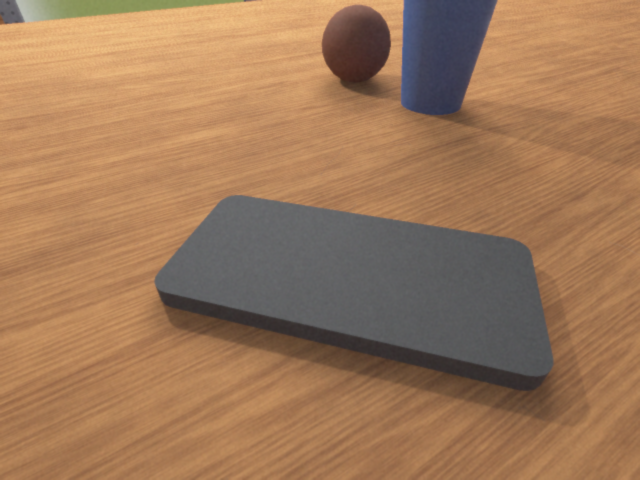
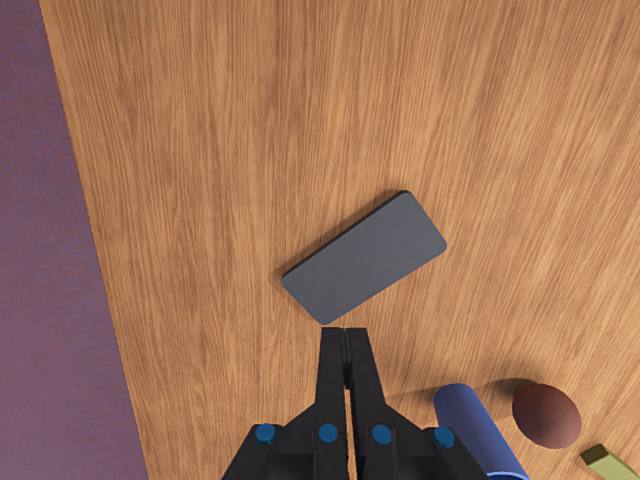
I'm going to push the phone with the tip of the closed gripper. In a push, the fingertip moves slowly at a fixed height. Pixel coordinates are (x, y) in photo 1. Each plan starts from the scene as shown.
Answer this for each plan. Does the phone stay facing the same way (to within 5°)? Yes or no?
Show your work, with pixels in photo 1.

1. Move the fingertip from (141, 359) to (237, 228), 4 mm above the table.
Center of mass: (348, 270)
Looking along the push, its line passes 56 mm left of the center of mass.
Pushing on the left turns it clockwise.
Answer: No

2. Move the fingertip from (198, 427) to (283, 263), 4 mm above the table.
Center of mass: (348, 270)
Looking along the push, its line passes 27 mm left of the center of mass.
Pushing on the left turns it clockwise.
Answer: No

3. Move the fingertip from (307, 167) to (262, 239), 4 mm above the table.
Center of mass: (348, 270)
Looking along the push, its line passes 42 mm right of the center of mass.
Pushing on the right turns it counterclockwise.
Answer: No
